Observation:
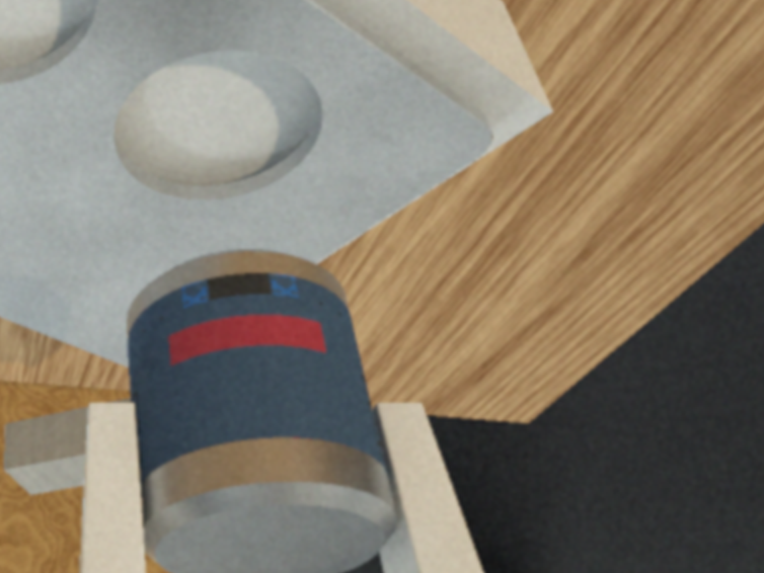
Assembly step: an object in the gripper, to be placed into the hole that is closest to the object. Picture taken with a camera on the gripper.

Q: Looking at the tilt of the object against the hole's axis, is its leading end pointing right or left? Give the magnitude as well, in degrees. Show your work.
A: Leading end at [233, 307]
30 mm back along its center line: [259, 488]
If it were straight, that would be at [259, 488]
The difference has a component of 0.1 px left
At about 7.45 px/mm, that's 0.1 / 7.45 = 0.0 mm
Its tail end leans asin(0.0 / 30) = 0° that way
=> 0°
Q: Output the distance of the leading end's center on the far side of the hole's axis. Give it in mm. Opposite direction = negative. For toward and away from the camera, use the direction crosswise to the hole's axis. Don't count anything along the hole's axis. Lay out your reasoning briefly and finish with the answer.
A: Leading end at [233, 307], hole at [217, 131]
Gap along the axis ≈ 39.1 mm
Pushed straight in, it lands at [208, 129]
Its miss has a component of 3.8 px toward the camera
Scale that way ≈ 3.92 px/mm
Offset = 3.8 / 3.92 = 1.0 mm
=> -1.0
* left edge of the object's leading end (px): [139, 319]
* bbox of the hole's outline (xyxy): [113, 50, 322, 200]
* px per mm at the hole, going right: 5.6
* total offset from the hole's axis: 1.8 mm
